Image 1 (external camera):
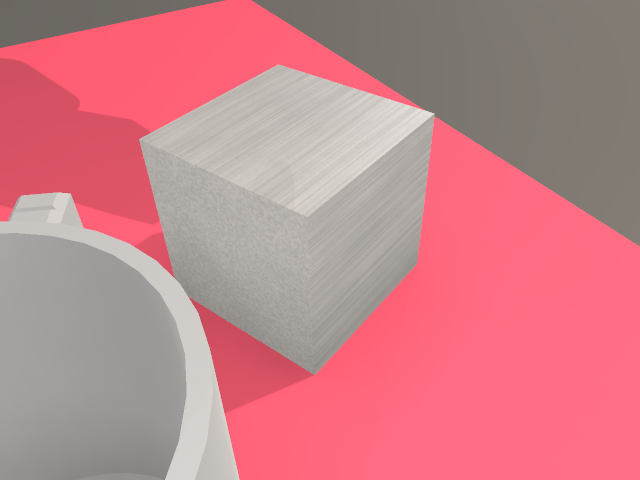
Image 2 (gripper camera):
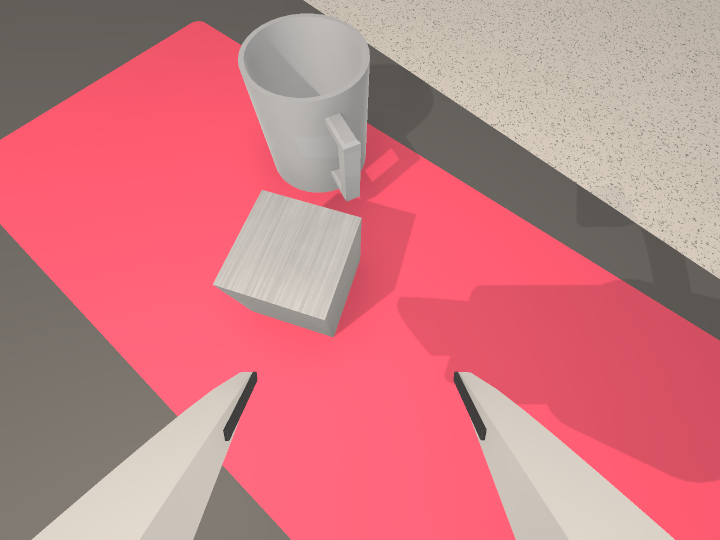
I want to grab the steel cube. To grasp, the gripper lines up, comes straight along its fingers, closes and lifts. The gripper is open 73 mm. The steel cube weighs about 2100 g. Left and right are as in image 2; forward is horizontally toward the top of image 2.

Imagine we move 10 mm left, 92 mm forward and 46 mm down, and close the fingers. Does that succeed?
No.

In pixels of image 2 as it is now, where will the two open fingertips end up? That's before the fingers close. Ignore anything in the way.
[282, 221] and [398, 222]

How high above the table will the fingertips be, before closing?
56 mm

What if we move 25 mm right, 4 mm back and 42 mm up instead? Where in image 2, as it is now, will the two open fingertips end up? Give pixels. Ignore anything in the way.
[307, 389] and [618, 389]

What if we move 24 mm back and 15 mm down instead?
[261, 442] and [448, 441]
